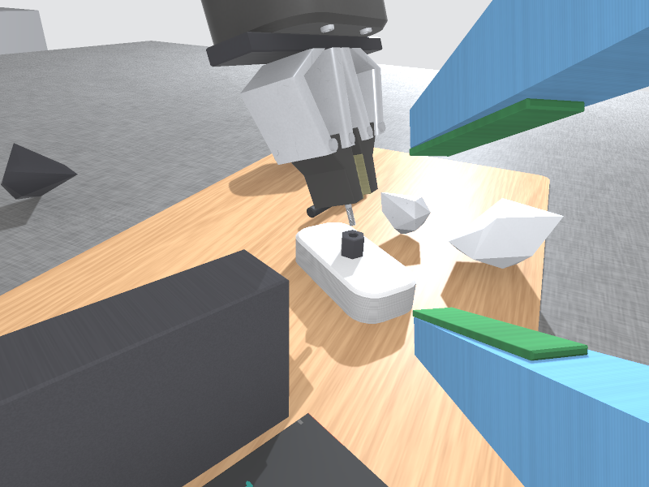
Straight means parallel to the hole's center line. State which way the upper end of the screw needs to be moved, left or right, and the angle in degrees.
Right, 17 degrees

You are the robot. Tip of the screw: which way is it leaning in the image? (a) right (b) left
a

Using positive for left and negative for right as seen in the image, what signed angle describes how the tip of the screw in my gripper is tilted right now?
-17°

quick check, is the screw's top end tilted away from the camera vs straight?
yes
